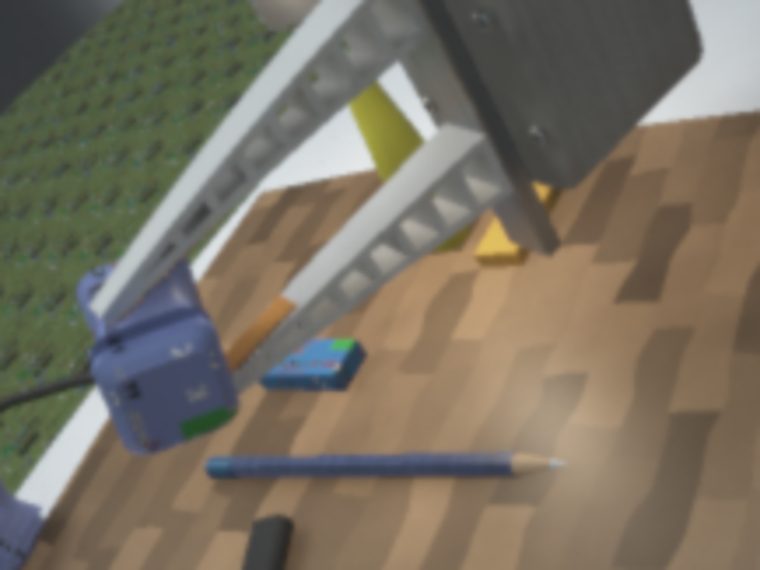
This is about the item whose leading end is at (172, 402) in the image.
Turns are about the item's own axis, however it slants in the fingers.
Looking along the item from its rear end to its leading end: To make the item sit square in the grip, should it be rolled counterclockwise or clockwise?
clockwise
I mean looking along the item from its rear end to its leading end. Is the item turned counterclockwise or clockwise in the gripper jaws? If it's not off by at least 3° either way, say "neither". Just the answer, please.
counterclockwise
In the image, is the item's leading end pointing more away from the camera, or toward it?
toward
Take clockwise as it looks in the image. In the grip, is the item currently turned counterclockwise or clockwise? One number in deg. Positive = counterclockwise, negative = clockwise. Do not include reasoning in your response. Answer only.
-19
